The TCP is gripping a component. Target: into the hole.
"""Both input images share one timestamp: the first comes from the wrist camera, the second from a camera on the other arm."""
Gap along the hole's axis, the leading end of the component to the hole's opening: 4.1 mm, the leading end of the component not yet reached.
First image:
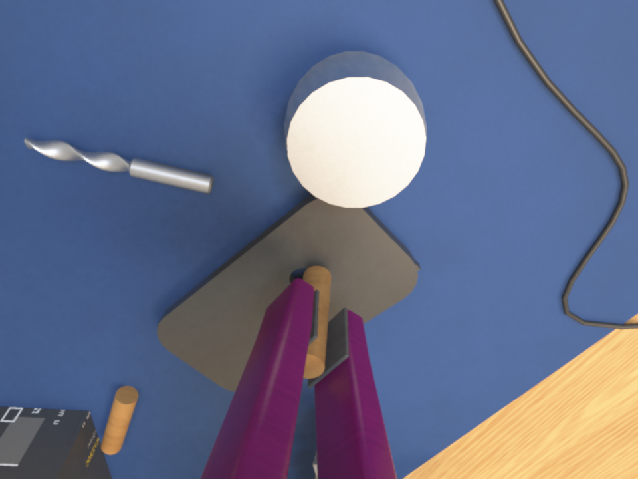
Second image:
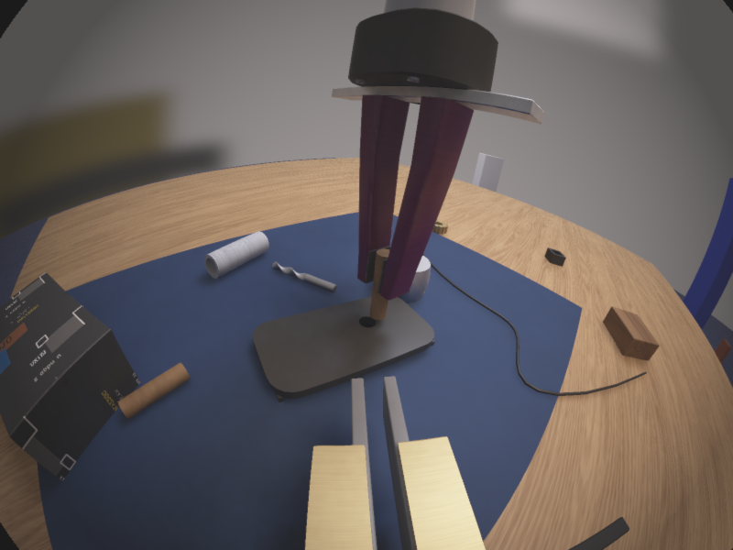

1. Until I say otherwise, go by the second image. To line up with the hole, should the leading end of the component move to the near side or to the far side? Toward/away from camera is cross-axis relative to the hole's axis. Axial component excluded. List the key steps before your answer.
The second image: tip at [377, 314], hole at [367, 321]
The first image: tip at [317, 277], hole at [303, 279]
Let g be the gap along the axis, d the offset away from the second image's camera, and s the offset to the right in the second image
s ≈ 5.8 mm
In the second image it looks 5.6 mm out along the axis: 0.77 g + 0.64 d - 0.01 s = 5.6
In the first image it looks -1.3 mm out along the axis: 0.61 g - 0.78 d - 0.12 s = -1.3
Solving: g = 4.1 mm, d = 4.0 mm
Final answer: Near side

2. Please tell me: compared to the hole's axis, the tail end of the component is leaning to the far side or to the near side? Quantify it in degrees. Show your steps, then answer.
Tip at [377, 314]
30 mm back along its center line: [382, 275]
If it were straight, that would be at [384, 275]
The difference has a component of 0.0 px to the far side
At about 0.82 px/mm, that's 0.0 / 0.82 = 0.0 mm
Its tail end leans asin(0.0 / 30) = 0° that way
Final answer: 0°

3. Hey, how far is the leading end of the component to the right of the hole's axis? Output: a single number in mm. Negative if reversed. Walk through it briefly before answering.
Tip at [377, 314], hole at [367, 321]
Gap along the axis ≈ 4.1 mm
Pushed straight in, it lands at [376, 319]
Its miss has a component of 8.8 px right
Scale that way ≈ 1.51 px/mm
Offset = 8.8 / 1.51 = 5.8 mm
Final answer: 5.8

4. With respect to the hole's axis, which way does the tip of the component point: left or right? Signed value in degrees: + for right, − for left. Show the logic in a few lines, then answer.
Tip at [377, 314]
30 mm back along its center line: [382, 275]
If it were straight, that would be at [384, 275]
The difference has a component of 2.1 px left
At about 1.67 px/mm, that's 2.1 / 1.67 = 1.3 mm
Its tail end leans asin(1.3 / 30) = 2° that way, so its tip points right
Final answer: 2

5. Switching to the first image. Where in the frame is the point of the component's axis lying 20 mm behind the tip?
[313, 312]

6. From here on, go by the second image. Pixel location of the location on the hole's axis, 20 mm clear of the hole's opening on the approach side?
[371, 297]

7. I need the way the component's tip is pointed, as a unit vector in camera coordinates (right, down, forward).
[-0.10, 0.85, 0.51]

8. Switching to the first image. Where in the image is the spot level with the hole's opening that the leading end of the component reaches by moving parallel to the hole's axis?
[317, 270]

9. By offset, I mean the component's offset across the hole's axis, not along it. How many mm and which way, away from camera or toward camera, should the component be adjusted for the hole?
4.7 mm away from the camera.

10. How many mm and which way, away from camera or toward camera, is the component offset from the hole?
4.7 mm toward the camera.
